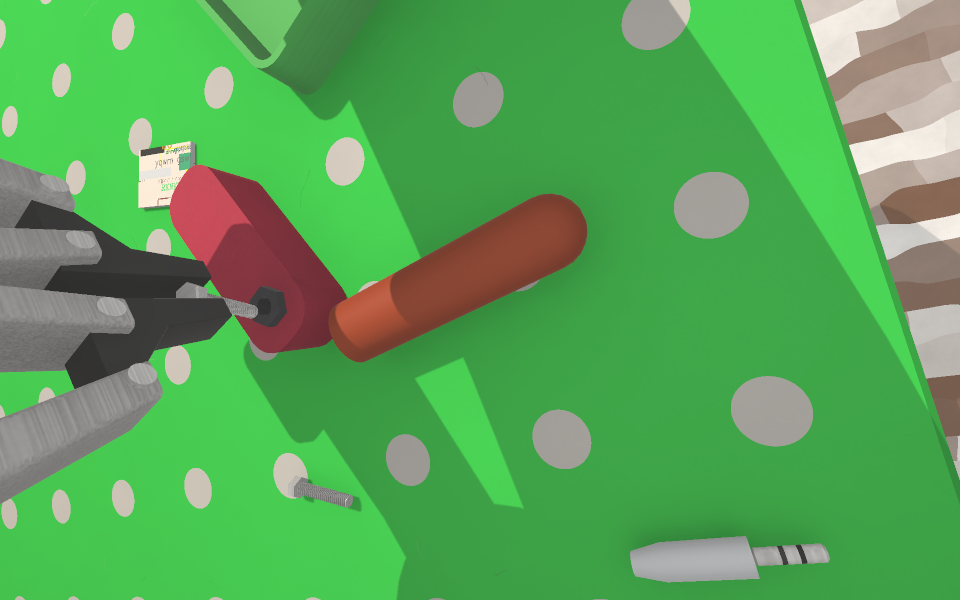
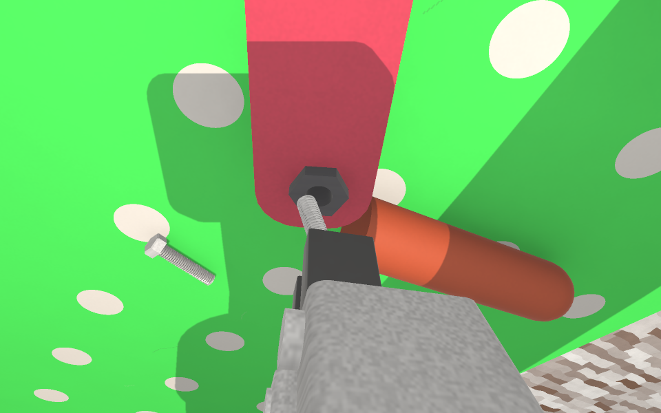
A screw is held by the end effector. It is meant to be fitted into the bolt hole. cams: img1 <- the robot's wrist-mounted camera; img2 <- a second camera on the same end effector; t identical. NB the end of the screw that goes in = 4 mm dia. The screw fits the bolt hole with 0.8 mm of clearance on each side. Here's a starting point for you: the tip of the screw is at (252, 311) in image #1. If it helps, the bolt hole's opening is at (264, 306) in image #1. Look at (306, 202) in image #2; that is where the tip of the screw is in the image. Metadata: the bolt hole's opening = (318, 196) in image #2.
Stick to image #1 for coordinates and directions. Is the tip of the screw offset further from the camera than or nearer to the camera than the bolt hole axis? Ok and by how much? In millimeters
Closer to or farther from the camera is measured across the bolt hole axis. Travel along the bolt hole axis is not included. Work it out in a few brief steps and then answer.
Image #1: tip at (252, 311), bolt hole at (264, 306)
Image #2: tip at (306, 202), bolt hole at (318, 196)
Let g be the gap along the axis, d the offset away from image #1's camera, and s the offset downward in image #1
s ≈ 1.5 mm
In image #1 it looks 3.1 mm out along the axis: 0.75 g + 0.66 d = 3.1
In image #2 it looks 1.2 mm out along the axis: 0.65 g - 0.54 d + 0.53 s = 1.2
Solving: g = 2.3 mm, d = 2.1 mm
Answer: 2.1 mm further

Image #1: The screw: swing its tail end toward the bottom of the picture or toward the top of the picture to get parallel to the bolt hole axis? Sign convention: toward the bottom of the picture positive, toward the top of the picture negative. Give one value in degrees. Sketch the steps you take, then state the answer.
Tip at (252, 311)
20 mm back along its center line: (196, 298)
If it were straight, that would be at (182, 313)
The difference has a component of 15.1 px toward the top of the picture
At about 4.05 px/mm, that's 15.1 / 4.05 = 3.7 mm
Its tail end leans asin(3.7 / 20) = 11° that way, so its tip points toward the bottom of the picture
Answer: 11

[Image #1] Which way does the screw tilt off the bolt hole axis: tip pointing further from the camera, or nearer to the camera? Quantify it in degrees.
12° further

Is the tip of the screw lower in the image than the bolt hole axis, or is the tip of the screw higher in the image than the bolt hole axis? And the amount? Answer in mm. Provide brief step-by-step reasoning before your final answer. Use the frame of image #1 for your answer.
Tip at (252, 311), bolt hole at (264, 306)
Gap along the axis ≈ 2.3 mm
Pushed straight in, it lands at (259, 311)
Its miss has a component of 5.1 px toward the bottom of the picture
Scale that way ≈ 3.4 px/mm
Offset = 5.1 / 3.4 = 1.5 mm
Answer: 1.5 mm lower
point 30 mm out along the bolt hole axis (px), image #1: (154, 308)
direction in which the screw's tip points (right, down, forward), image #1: [0.18, 0.19, 0.96]
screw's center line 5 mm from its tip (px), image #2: (312, 219)
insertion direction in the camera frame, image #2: [0.00, -0.67, 0.74]
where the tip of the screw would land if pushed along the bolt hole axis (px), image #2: (306, 194)
